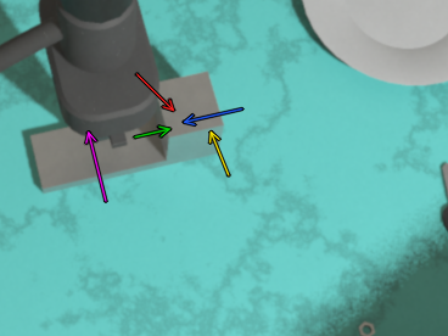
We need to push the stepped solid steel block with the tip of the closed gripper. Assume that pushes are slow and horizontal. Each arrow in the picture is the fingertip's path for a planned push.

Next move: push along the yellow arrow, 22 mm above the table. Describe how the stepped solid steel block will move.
It slides, and turns counterclockwise by about 15° (seen from above).

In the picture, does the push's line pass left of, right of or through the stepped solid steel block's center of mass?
Right of it

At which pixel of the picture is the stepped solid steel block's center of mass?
(159, 129)

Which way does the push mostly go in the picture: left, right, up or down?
up

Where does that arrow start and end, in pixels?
From (228, 175) to (210, 132)
